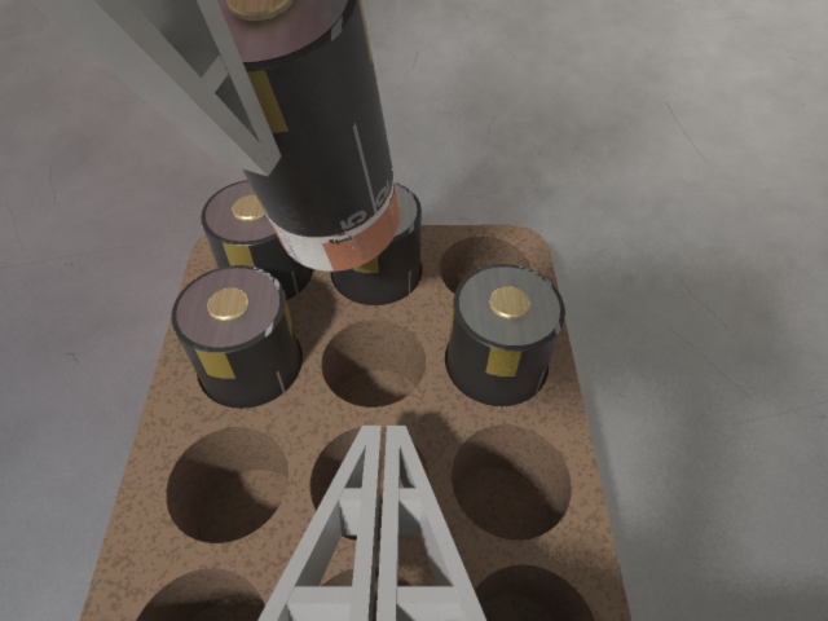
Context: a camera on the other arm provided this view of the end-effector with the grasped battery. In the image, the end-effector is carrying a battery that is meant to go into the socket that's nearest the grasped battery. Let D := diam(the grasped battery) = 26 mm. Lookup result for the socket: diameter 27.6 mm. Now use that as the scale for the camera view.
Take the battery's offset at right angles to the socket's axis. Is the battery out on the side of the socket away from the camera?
Yes

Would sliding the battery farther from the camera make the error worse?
Yes

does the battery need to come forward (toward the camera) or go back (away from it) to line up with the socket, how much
forward, 7 mm

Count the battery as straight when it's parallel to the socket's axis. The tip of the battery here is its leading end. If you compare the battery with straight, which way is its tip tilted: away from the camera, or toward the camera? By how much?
Away from the camera, 10.9 degrees

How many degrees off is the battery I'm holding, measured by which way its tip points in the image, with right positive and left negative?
7.3°

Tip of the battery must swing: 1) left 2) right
1

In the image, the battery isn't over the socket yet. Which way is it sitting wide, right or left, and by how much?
Left, 5 mm

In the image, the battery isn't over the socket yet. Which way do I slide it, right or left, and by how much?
Right, 5 mm

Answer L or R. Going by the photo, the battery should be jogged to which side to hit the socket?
R
